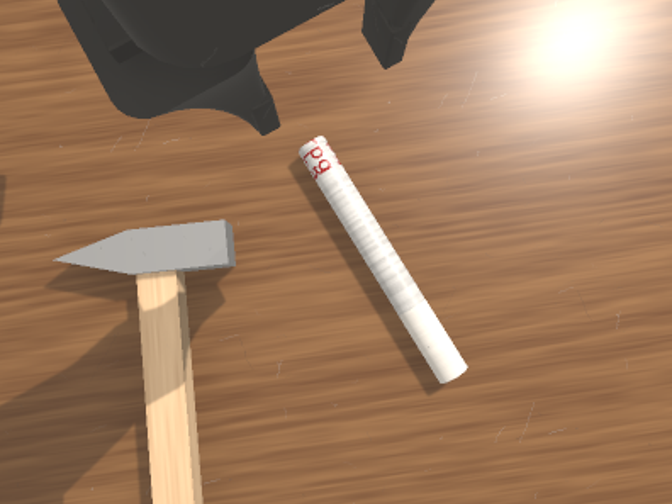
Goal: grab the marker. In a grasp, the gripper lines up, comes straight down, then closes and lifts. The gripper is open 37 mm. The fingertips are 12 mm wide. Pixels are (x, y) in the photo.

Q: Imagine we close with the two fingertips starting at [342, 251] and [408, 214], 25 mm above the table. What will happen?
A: The fingers miss it, and close on air.
